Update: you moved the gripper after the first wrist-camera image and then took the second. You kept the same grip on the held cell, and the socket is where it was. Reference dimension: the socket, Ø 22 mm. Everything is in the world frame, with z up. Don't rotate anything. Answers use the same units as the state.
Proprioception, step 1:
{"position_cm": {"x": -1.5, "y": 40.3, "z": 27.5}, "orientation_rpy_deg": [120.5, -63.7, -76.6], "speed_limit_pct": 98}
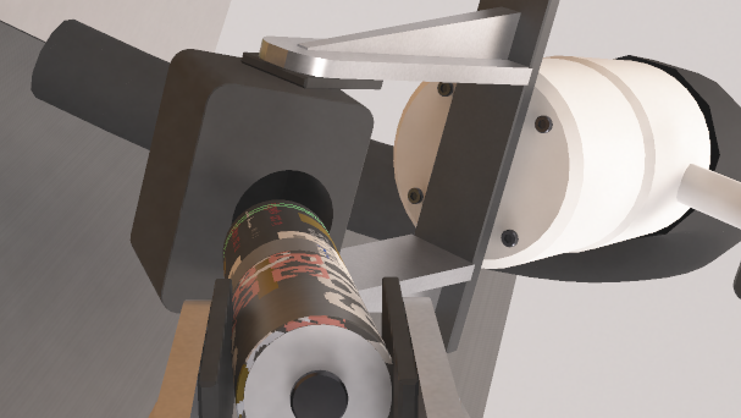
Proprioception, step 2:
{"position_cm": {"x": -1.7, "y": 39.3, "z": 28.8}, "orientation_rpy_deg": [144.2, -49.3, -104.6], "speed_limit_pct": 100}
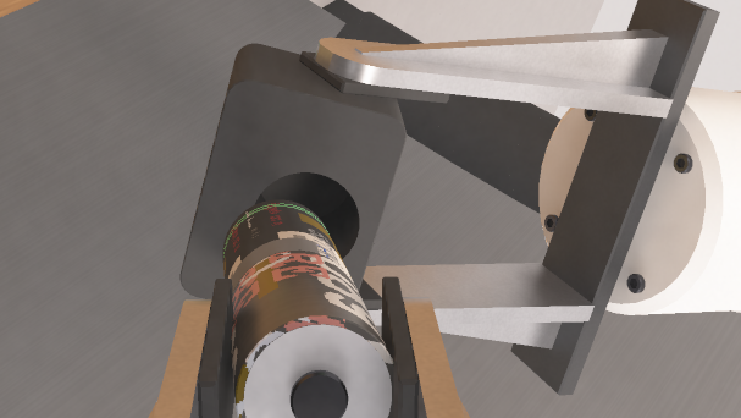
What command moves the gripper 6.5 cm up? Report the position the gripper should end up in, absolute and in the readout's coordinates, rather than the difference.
{"x": -1.7, "y": 39.3, "z": 35.3}
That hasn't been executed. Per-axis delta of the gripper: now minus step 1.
{"x": -0.2, "y": -1.0, "z": 1.3}
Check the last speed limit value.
100%
